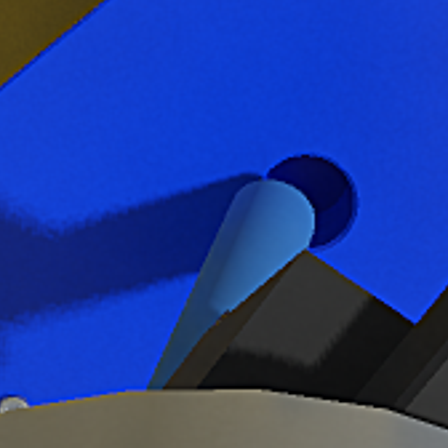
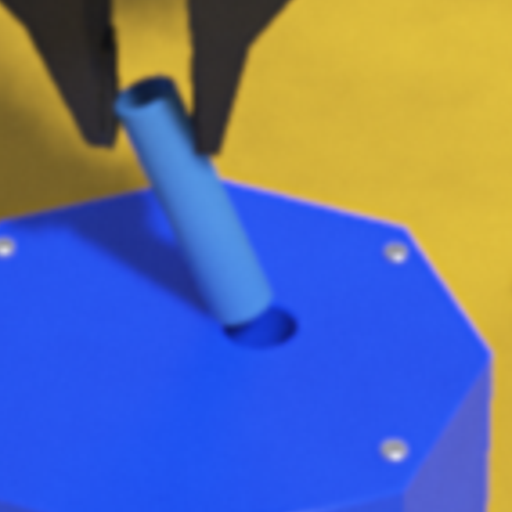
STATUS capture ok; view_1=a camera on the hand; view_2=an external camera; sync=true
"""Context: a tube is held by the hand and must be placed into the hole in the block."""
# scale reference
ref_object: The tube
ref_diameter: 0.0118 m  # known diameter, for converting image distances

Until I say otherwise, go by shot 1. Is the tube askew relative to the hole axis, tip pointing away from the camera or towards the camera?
Towards

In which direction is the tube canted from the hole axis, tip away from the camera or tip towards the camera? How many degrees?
16.9 degrees towards

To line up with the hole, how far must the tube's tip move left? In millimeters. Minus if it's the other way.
-4.5

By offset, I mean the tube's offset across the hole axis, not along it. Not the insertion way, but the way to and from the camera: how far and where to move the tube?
1.3 mm closer to the camera
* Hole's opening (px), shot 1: (305, 203)
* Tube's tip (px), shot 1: (272, 216)
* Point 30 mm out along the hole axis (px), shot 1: (308, 272)
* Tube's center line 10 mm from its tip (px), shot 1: (256, 257)
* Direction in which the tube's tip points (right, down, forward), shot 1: [0.26, -0.61, 0.75]
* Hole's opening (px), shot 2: (259, 324)
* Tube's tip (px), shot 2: (241, 303)
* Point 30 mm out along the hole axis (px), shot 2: (258, 190)
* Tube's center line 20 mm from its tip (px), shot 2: (201, 217)
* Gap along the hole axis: 2.2 mm
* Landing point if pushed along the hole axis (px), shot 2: (242, 313)
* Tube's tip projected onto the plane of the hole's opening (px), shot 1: (273, 212)

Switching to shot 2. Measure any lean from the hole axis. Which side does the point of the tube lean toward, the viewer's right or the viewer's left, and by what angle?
The viewer's right, 20.3°

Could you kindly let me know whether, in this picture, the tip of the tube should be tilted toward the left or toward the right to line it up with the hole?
The tip should be tilted toward the left.

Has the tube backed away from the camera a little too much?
Yes
